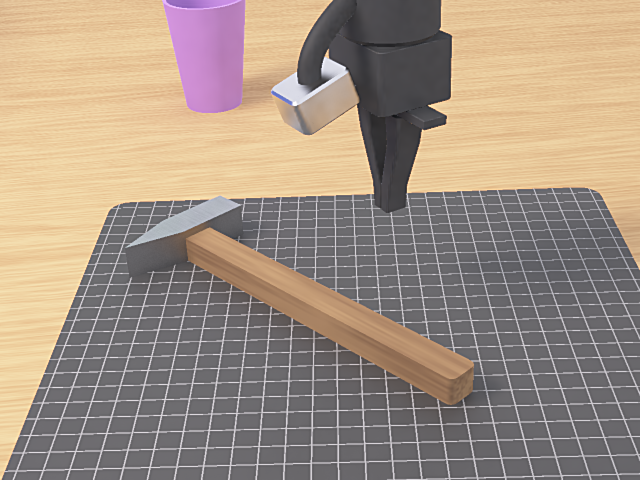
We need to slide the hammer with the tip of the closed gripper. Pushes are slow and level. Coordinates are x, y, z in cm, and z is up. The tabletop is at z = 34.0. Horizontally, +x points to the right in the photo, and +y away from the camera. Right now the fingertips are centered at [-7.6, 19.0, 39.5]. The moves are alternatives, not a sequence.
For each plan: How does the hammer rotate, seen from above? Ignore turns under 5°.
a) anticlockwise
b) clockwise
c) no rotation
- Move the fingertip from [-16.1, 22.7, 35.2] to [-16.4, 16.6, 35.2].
b
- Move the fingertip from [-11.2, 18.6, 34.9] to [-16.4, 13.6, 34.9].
b
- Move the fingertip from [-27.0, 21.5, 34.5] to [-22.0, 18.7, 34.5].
a
